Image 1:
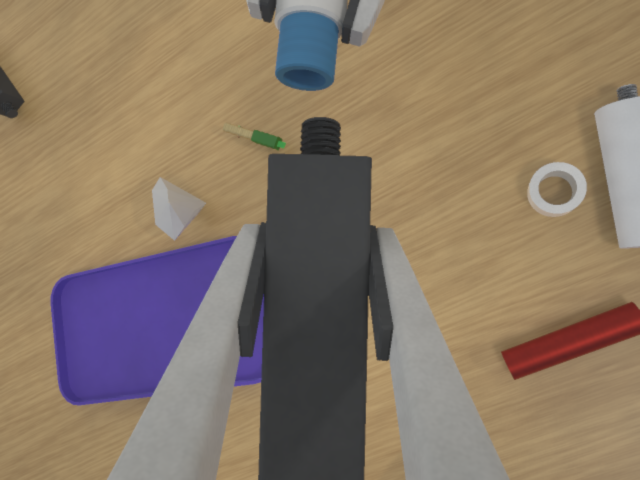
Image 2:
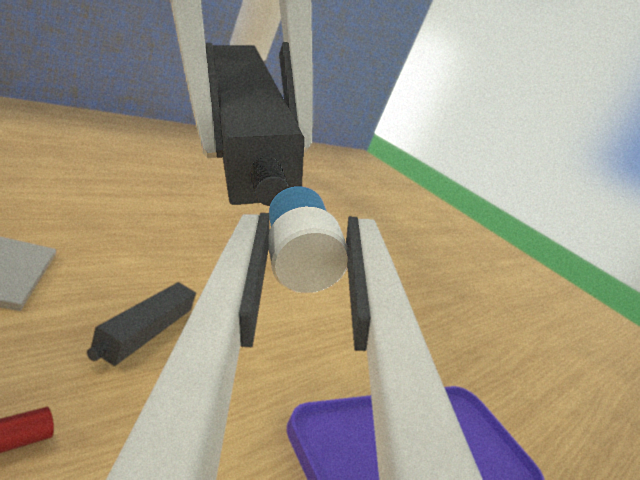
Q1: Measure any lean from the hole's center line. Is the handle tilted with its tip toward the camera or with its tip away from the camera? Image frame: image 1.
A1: It's tilted 5° with its tip away from the camera.
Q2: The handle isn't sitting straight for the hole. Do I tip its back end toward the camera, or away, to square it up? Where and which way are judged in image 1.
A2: Away
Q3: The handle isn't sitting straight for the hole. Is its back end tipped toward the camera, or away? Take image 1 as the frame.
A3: Toward
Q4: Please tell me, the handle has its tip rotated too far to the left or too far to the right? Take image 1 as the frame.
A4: Too far to the left.
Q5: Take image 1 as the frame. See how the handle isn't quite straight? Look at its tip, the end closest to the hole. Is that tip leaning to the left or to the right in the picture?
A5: Left
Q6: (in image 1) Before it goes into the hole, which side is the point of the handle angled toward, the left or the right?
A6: It's angled toward the left.
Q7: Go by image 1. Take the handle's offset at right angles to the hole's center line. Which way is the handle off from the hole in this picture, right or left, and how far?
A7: Right, 5.2 mm
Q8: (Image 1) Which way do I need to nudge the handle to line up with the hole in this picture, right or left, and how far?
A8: Left, 5.2 mm
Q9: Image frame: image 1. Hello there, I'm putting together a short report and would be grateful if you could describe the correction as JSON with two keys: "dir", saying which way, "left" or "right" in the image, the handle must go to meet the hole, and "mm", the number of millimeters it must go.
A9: {"dir": "left", "mm": 5.2}
